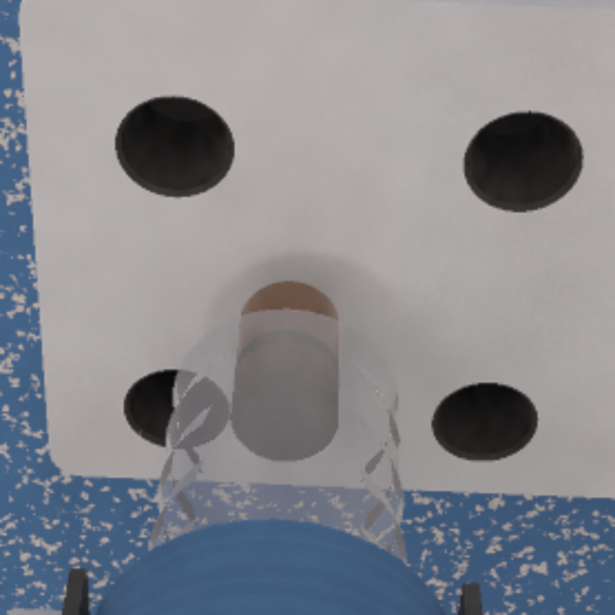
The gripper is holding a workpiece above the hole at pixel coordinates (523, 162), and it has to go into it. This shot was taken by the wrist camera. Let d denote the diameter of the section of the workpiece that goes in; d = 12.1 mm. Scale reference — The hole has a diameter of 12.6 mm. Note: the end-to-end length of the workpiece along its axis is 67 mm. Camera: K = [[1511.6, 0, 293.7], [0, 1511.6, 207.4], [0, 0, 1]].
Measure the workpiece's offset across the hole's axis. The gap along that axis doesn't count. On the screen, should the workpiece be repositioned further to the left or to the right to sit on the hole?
It should be repositioned further to the right.
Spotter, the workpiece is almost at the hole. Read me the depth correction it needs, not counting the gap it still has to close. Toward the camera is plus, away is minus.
+18.5 mm
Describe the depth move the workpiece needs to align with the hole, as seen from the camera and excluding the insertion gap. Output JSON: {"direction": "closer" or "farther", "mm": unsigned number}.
{"direction": "closer", "mm": 18.5}
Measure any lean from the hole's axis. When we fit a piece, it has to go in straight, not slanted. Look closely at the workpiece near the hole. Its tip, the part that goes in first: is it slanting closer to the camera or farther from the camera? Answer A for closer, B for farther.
B
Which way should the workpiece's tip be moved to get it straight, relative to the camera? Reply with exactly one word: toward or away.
toward
